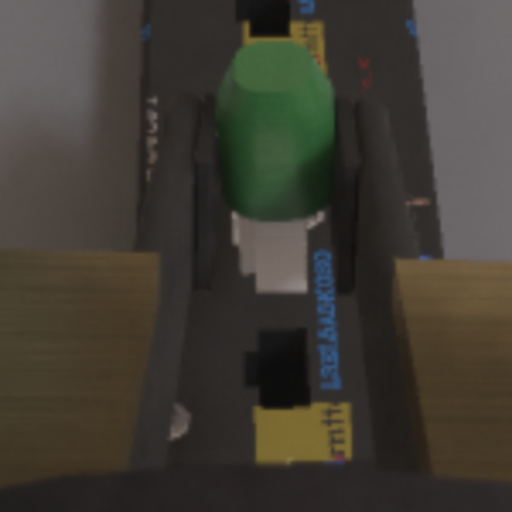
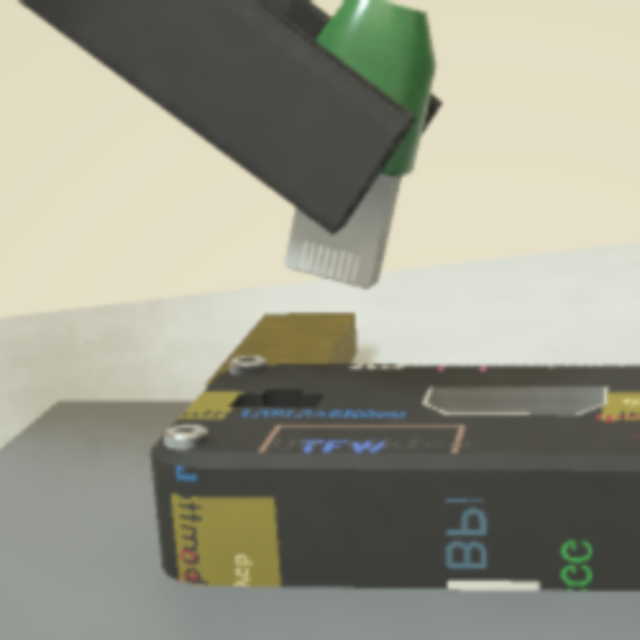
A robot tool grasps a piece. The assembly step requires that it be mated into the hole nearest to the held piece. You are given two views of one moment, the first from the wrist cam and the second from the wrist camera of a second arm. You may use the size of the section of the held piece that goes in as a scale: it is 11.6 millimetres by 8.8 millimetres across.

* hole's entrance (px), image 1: (283, 368)
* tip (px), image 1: (282, 260)
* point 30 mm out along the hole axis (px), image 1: (290, 273)
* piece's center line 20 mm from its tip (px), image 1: (277, 154)
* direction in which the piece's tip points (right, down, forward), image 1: [0.02, 0.76, 0.64]
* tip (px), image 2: (331, 275)
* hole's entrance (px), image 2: (277, 400)
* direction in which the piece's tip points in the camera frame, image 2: [-0.24, 0.90, 0.35]
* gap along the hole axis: 16.9 mm
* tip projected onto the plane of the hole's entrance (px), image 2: (338, 400)
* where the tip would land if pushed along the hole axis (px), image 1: (279, 313)
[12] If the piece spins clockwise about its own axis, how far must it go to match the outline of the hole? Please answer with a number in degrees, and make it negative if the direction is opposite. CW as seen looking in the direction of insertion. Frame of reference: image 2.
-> -3
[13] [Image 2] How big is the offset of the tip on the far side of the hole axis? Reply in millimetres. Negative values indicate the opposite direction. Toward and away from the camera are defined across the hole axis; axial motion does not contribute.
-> -1.4
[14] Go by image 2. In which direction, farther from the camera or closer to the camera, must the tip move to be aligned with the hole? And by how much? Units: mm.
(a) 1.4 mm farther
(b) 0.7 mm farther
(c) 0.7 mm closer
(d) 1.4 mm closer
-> a
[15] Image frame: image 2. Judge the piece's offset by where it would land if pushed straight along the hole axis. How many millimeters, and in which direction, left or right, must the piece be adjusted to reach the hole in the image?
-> 8.3 mm, left
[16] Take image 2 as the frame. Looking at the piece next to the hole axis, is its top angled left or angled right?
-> right
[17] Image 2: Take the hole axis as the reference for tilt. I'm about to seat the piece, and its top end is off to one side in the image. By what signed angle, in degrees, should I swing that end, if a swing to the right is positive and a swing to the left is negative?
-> -15°
